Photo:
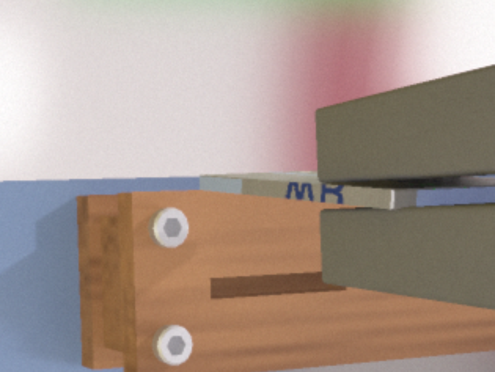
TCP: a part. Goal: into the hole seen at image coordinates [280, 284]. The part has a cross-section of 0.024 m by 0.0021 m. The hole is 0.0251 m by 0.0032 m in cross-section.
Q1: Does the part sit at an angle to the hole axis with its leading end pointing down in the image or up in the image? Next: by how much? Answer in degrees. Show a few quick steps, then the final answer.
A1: Leading end at [270, 179]
30 mm back along its center line: [464, 193]
If it were straight, that would be at [463, 164]
The difference has a component of 29.0 px down in the image
At about 9.08 px/mm, that's 29.0 / 9.08 = 3.2 mm
Its back end leans asin(3.2 / 30) = 6° that way, so its leading end points up in the image
So: up, 6°
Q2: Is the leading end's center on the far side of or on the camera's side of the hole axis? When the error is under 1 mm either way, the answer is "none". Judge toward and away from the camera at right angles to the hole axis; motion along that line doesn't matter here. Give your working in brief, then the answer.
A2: Leading end at [270, 179], hole at [280, 284]
Gap along the axis ≈ 9.1 mm
Pushed straight in, it lands at [229, 182]
Its miss has a component of 51.6 px towards the camera
Scale that way ≈ 5.51 px/mm
Offset = 51.6 / 5.51 = 9.4 mm
So: camera's side
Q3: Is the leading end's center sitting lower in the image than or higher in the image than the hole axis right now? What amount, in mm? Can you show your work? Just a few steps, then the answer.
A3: Leading end at [270, 179], hole at [280, 284]
Gap along the axis ≈ 9.1 mm
Pushed straight in, it lands at [229, 182]
Its miss has a component of 101.4 px up in the image
Scale that way ≈ 6.47 px/mm
Offset = 101.4 / 6.47 = 15.7 mm
So: higher, 15.7 mm
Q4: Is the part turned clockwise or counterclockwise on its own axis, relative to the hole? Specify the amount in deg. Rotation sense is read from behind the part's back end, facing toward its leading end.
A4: counterclockwise, 1°
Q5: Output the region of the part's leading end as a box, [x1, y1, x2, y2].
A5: [198, 169, 340, 189]
